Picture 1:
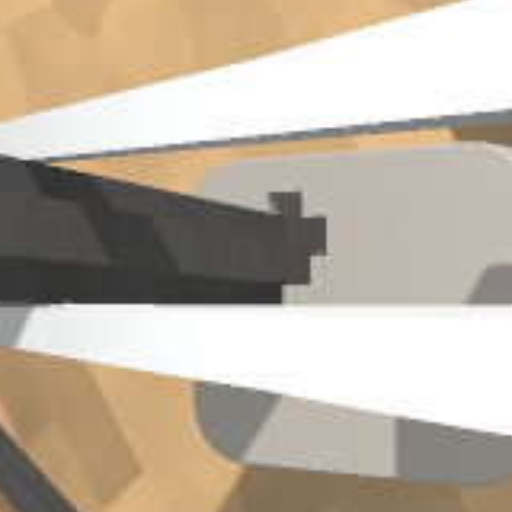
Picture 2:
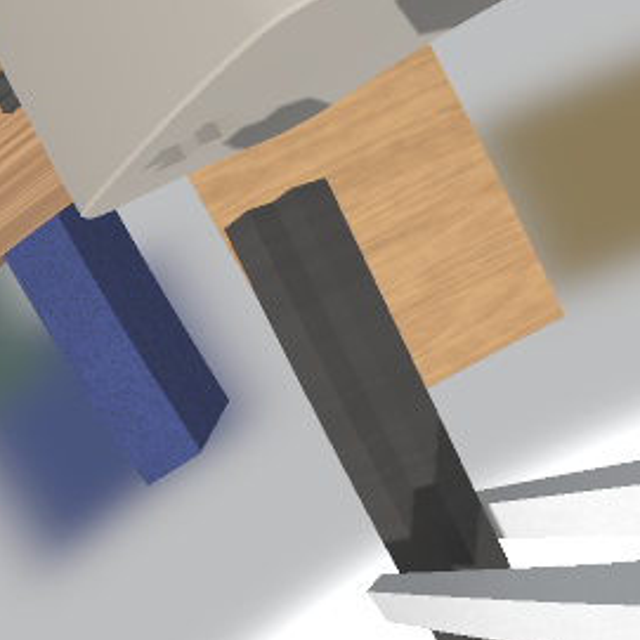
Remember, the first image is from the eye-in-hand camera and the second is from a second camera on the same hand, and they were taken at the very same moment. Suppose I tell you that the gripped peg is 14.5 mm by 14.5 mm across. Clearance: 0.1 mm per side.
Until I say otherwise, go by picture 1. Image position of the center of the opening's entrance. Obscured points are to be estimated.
(286, 237)

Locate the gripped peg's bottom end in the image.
(266, 265)

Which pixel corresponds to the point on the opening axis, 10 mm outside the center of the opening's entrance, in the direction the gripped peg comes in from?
(254, 239)

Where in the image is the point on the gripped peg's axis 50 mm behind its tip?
(49, 237)

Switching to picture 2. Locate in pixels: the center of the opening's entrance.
(194, 142)

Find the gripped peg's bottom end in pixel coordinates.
(277, 205)

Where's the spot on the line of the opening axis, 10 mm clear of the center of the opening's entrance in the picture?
(229, 205)

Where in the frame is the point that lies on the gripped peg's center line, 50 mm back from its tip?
(437, 531)

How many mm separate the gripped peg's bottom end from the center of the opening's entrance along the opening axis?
13.2 mm

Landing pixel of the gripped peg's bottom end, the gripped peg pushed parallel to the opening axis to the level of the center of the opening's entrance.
(230, 121)

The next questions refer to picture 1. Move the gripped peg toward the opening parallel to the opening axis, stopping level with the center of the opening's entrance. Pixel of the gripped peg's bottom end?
(307, 260)

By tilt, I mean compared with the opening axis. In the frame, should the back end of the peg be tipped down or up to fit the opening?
down

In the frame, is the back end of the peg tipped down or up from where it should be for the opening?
up
